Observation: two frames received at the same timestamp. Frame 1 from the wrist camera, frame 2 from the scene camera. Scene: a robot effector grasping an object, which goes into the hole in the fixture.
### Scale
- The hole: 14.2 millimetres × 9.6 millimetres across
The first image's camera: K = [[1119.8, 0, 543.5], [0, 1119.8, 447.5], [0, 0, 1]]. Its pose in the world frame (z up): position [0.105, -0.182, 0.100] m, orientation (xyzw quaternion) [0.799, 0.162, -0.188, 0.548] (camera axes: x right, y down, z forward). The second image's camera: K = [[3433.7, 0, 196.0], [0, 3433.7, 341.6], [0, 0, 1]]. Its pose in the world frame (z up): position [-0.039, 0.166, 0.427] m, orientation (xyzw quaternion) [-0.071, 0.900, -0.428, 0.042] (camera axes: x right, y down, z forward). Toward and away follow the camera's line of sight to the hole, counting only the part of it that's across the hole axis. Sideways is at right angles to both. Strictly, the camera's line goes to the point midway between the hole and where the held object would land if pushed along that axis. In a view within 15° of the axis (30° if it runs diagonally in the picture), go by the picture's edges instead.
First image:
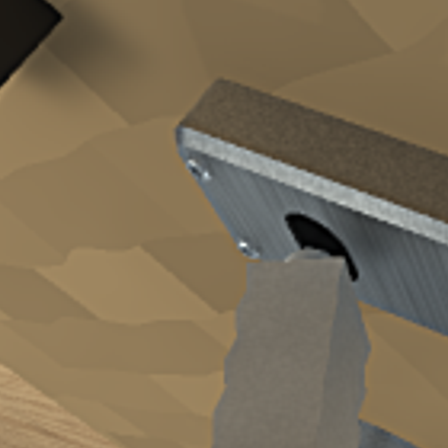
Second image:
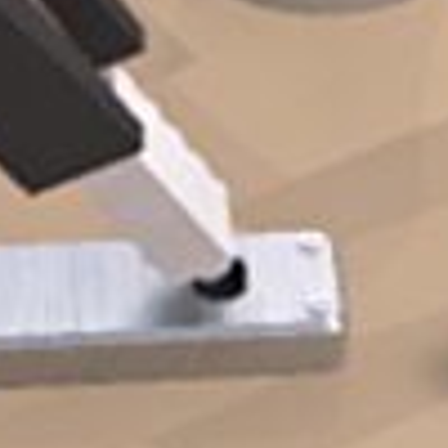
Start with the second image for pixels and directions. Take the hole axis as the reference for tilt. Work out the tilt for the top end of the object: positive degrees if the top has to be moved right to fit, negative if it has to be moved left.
+29°
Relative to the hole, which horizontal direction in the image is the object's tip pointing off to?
Right
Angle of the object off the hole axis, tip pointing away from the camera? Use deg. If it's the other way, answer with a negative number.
13
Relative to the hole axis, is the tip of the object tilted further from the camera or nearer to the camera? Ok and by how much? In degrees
13° further
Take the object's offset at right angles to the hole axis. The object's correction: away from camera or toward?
Toward the camera.
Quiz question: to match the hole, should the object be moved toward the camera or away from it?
Toward it
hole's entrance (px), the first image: (322, 247)
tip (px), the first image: (316, 278)
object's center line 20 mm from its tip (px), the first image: (298, 386)
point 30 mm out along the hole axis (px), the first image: (202, 415)
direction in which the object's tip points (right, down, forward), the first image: [0.00, -0.81, 0.59]
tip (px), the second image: (212, 254)
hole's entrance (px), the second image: (219, 277)
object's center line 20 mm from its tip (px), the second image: (157, 193)
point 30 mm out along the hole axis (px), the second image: (218, 144)
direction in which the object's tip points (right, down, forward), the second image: [0.50, 0.53, 0.68]
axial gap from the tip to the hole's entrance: 4.2 mm
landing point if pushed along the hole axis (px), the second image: (213, 272)
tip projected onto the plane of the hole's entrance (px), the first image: (332, 256)
